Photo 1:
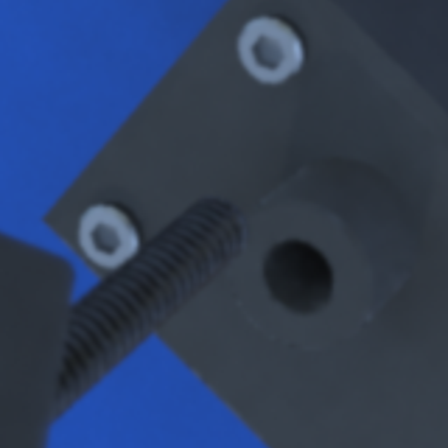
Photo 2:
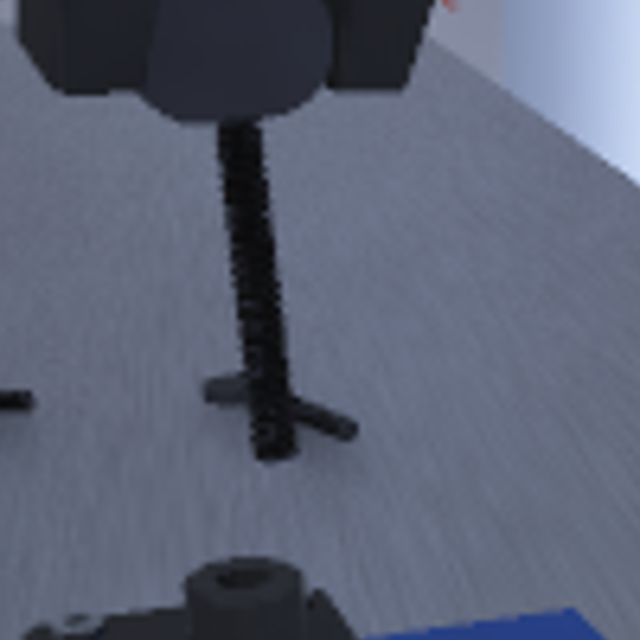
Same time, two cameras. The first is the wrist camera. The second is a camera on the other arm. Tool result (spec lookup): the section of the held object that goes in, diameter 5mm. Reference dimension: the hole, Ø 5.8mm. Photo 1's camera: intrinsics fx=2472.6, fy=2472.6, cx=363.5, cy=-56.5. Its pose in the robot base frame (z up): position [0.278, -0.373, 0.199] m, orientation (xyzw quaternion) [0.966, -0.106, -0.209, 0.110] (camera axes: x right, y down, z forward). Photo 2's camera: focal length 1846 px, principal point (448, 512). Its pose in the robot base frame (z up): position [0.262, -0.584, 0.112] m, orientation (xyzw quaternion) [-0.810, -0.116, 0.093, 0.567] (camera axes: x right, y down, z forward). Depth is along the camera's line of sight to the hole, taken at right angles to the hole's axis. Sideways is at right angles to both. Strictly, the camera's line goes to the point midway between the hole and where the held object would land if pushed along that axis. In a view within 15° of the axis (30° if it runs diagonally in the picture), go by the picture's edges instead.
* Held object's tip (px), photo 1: (219, 227)
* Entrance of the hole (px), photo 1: (297, 276)
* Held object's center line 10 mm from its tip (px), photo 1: (149, 287)
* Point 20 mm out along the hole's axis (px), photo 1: (176, 388)
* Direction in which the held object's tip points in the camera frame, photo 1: [0.41, -0.30, 0.86]
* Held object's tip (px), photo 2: (276, 455)
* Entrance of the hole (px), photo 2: (244, 577)
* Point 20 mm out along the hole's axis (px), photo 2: (232, 384)
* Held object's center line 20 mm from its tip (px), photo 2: (254, 263)
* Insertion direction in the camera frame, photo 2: [0.02, 0.94, 0.34]
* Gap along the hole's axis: 10.4 mm
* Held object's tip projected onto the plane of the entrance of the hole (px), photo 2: (281, 550)
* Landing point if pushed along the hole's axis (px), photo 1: (280, 176)

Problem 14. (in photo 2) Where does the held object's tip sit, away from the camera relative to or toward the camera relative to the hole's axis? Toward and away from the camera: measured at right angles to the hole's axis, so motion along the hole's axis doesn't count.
Away

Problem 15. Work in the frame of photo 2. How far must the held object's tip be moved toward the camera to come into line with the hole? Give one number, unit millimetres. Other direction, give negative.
6.9

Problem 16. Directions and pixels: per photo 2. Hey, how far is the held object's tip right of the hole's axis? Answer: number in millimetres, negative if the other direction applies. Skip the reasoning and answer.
3.9

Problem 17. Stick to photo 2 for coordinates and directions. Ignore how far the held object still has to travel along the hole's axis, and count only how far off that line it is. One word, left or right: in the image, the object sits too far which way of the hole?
right

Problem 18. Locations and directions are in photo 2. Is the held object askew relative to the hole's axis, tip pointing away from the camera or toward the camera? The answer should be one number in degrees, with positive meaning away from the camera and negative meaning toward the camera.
1

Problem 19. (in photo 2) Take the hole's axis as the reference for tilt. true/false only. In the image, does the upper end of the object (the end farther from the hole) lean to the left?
true

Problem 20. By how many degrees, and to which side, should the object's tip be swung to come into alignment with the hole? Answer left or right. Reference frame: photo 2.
3 degrees, left
